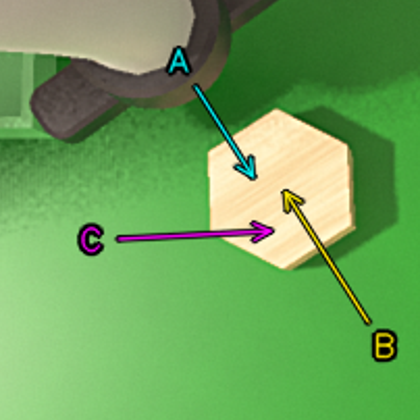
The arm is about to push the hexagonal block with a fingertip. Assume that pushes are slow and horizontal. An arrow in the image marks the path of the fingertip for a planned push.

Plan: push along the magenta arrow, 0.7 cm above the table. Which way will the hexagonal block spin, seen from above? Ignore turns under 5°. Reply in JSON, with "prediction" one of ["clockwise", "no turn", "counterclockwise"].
{"prediction": "counterclockwise"}
